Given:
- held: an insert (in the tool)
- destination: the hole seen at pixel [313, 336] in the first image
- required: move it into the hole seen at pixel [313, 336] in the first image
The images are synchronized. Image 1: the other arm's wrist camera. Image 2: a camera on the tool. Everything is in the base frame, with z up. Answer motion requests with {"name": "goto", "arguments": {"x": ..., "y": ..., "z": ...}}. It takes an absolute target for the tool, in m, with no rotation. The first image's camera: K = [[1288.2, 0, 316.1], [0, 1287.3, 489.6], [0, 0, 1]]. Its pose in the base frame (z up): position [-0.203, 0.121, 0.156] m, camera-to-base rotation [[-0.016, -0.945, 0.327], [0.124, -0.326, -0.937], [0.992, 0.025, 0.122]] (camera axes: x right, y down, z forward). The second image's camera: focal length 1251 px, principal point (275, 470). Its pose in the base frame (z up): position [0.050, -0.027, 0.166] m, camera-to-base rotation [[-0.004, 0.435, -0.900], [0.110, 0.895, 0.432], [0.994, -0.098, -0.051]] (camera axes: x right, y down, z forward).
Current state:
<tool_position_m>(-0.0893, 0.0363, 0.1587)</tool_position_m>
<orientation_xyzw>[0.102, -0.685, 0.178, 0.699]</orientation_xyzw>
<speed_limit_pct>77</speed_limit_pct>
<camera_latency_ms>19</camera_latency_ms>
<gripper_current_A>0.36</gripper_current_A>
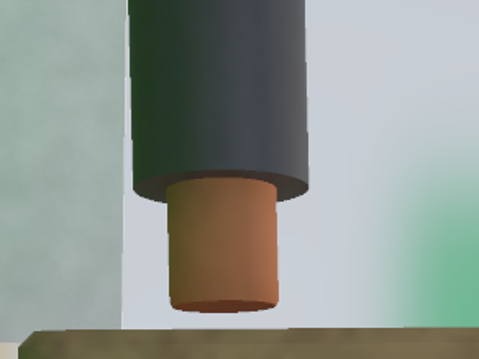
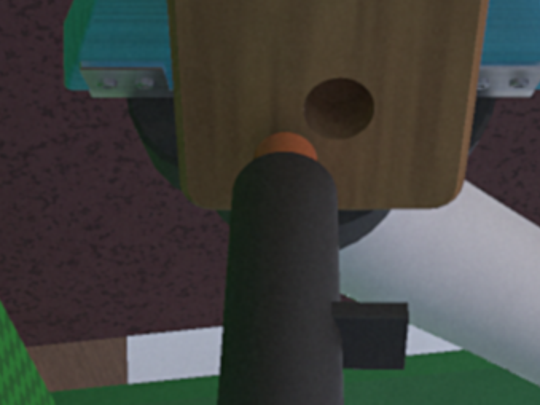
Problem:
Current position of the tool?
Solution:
(-0.0893, 0.0363, 0.1587)
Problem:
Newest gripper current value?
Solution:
0.36 A
